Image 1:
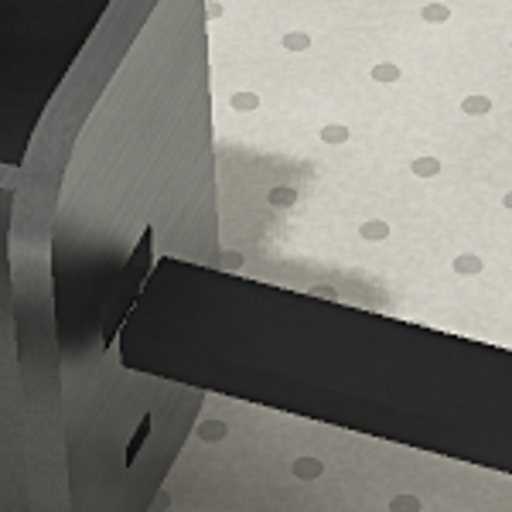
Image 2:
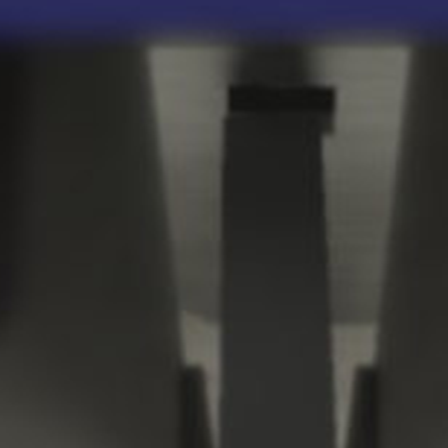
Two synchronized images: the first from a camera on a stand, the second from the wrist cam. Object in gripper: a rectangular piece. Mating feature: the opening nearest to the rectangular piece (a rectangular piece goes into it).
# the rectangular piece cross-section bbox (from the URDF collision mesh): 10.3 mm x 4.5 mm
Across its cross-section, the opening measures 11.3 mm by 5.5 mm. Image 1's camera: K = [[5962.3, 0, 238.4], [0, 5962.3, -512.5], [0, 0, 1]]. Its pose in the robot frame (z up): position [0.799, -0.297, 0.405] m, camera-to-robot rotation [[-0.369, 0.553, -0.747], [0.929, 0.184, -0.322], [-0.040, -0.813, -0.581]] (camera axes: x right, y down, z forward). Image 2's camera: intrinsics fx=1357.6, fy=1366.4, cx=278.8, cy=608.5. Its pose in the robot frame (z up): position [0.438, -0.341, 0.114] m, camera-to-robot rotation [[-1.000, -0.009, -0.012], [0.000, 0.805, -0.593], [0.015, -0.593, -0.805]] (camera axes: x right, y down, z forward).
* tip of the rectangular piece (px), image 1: (139, 310)
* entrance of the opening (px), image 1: (127, 287)
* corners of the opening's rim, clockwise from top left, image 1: (149, 224), (152, 269), (105, 350), (102, 305)
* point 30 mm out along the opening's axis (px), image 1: (436, 363)
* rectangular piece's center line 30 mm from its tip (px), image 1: (450, 395)
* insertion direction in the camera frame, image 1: [-0.93, -0.18, 0.32]
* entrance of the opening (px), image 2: (280, 111)
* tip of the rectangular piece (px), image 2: (271, 132)
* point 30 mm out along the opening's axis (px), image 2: (280, 304)
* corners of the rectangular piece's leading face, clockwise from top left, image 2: (222, 114), (321, 113), (320, 149), (223, 150)
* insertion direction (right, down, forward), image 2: [0.00, -0.81, 0.59]
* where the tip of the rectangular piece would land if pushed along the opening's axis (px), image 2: (271, 124)
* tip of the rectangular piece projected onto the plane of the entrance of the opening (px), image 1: (124, 306)

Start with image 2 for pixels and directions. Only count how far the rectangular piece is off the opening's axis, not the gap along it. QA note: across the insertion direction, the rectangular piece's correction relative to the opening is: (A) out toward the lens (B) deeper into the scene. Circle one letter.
A

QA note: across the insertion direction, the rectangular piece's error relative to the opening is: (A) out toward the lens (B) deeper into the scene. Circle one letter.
B

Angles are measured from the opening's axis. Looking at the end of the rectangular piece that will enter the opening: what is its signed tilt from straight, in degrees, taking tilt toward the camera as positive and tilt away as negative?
2.9°

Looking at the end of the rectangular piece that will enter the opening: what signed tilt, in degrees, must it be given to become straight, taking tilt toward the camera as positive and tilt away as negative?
-2.9°

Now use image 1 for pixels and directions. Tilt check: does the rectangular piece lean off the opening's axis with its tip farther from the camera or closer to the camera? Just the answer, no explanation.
closer

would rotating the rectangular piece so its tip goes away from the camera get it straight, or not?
yes

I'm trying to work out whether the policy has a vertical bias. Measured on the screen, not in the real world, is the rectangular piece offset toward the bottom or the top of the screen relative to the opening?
Bottom

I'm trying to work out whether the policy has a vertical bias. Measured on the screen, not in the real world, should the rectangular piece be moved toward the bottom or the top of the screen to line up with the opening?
Top
